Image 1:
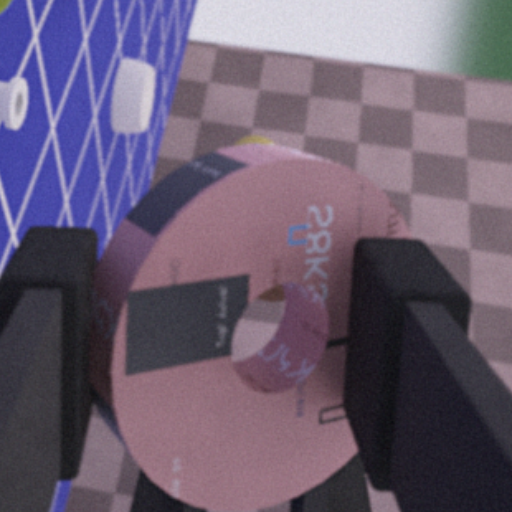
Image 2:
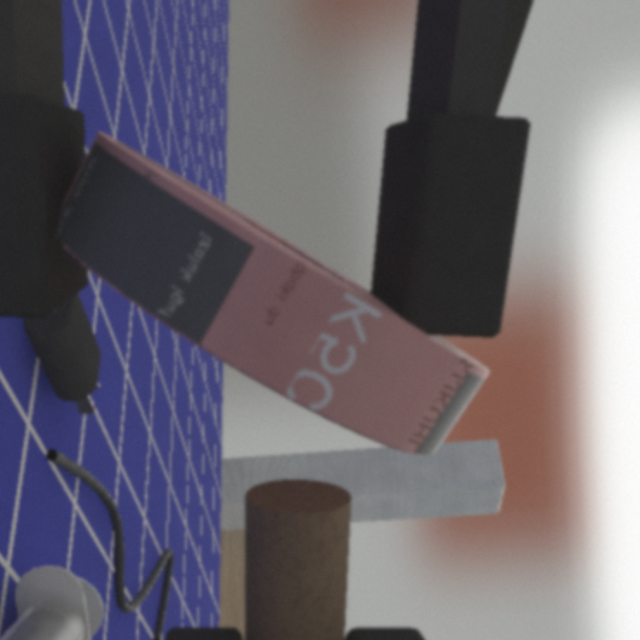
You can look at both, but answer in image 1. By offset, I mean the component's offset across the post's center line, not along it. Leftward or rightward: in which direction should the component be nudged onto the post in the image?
Rightward
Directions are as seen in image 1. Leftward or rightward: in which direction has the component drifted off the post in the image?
Leftward
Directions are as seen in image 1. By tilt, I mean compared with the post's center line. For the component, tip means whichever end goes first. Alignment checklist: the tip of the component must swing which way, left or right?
right
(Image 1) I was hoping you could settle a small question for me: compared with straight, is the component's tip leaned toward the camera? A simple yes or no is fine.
Yes
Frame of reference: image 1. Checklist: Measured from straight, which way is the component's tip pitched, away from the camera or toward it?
The tip is pitched 5° toward the camera.
